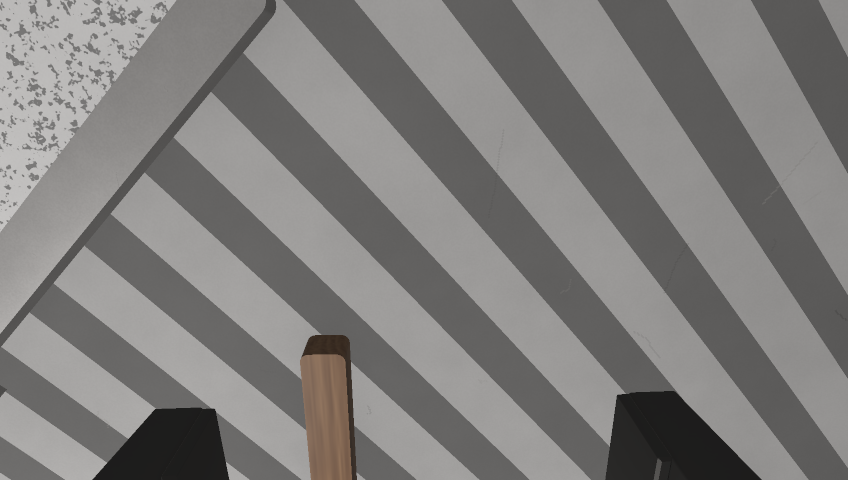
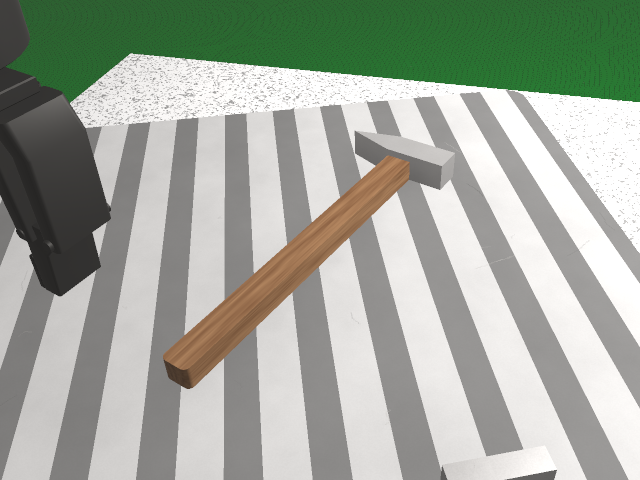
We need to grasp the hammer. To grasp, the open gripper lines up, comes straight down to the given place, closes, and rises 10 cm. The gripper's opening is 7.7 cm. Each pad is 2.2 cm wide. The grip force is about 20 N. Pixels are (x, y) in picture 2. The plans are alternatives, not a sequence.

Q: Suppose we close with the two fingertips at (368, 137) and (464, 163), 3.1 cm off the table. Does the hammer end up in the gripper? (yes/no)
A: no

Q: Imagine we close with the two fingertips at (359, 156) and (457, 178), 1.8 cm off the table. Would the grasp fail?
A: Yes.

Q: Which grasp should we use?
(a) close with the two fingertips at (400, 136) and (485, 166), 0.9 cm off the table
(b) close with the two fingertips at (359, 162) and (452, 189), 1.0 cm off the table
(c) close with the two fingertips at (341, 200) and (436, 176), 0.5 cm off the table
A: (b)

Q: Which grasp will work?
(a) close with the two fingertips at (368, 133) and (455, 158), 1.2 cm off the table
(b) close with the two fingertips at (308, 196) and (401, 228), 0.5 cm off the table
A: (b)

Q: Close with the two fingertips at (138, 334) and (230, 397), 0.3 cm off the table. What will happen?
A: It swings in the fingers, since they grip too far from its center of mass.
